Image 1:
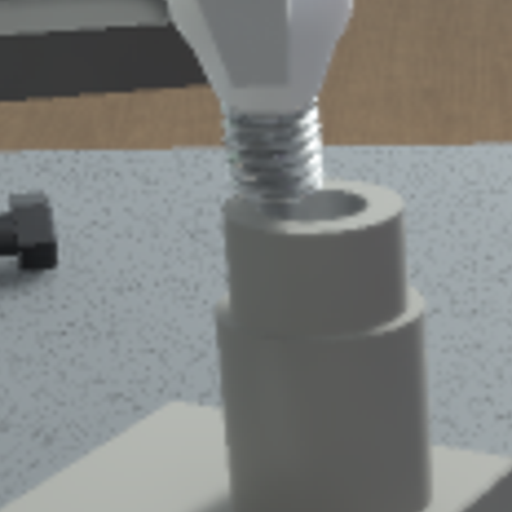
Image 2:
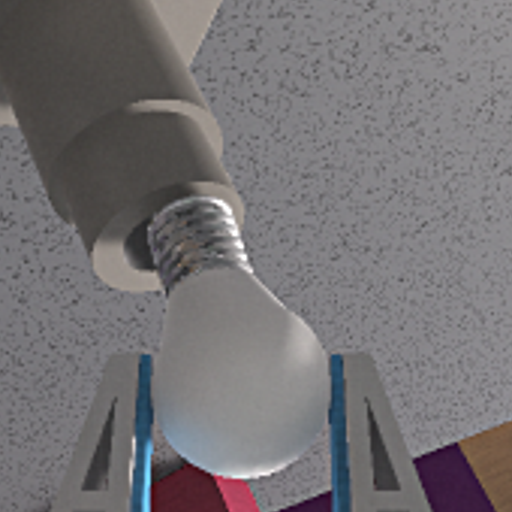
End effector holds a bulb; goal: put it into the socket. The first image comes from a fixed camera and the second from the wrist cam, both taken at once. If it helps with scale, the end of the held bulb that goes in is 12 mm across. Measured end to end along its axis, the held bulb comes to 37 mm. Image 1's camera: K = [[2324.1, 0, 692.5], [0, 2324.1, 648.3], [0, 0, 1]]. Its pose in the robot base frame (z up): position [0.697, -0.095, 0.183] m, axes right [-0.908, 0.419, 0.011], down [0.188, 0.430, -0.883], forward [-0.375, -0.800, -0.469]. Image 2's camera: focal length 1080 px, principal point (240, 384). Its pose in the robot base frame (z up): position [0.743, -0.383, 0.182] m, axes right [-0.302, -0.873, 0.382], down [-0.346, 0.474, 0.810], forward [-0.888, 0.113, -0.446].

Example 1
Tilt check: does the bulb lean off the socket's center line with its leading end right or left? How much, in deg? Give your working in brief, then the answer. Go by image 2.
Leading end at (188, 222)
30 mm back along its center line: (250, 418)
If it were straight, that would be at (278, 408)
The difference has a component of 29.1 px left
At about 8.32 px/mm, that's 29.1 / 8.32 = 3.5 mm
Its rear end leans asin(3.5 / 30) = 7° that way, so its leading end points right
Final answer: 7 degrees right

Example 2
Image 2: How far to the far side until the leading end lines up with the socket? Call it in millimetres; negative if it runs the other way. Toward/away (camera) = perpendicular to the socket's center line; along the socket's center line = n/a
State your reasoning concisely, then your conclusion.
Image 2: leading end at (188, 222), socket at (169, 239)
Image 1: leading end at (275, 186), socket at (313, 205)
Let g be the gap along the axis, d the offset away from image 2's camera, and s the offset to the right in image 2
s ≈ 3.3 mm
In image 2 it looks -0.9 mm out along the axis: 0.82 g + 0.57 d - 0.01 s = -0.9
In image 1 it looks -4.4 mm across the axis (right is positive): 0.99 d - 0.15 s = -4.4
Solving: g = 1.7 mm, d = -3.9 mm
Final answer: +3.9
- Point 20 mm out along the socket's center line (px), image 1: (302, 42)
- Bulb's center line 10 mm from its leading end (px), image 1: (269, 109)
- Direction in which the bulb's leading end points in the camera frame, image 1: [-0.03, 0.82, 0.57]
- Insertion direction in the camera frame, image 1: [-0.01, 0.88, 0.47]
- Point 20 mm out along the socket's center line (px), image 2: (224, 356)
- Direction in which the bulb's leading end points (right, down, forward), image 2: [-0.27, -0.85, 0.46]
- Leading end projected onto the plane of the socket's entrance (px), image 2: (184, 213)
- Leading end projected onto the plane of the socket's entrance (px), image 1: (276, 200)
